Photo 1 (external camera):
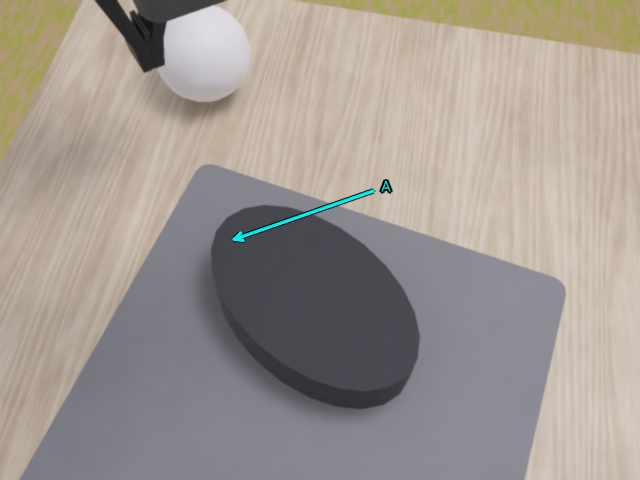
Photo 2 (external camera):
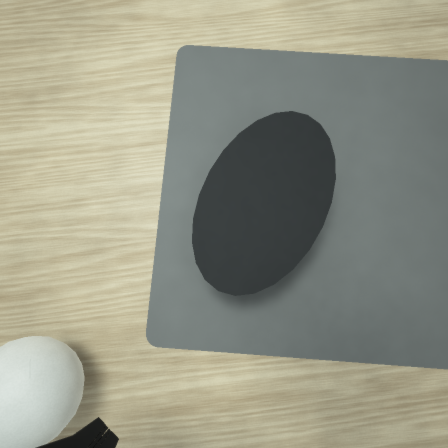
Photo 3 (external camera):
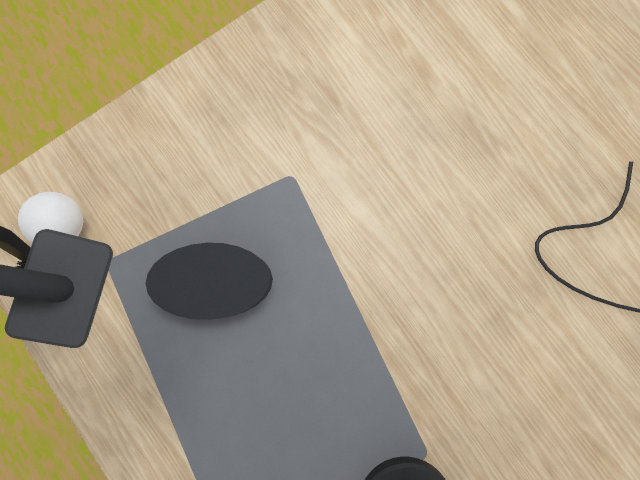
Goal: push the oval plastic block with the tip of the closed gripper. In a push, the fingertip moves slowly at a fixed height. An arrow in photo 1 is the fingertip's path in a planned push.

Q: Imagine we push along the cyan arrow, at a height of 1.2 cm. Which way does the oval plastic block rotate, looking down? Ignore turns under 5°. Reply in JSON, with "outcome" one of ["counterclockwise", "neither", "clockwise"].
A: {"outcome": "counterclockwise"}
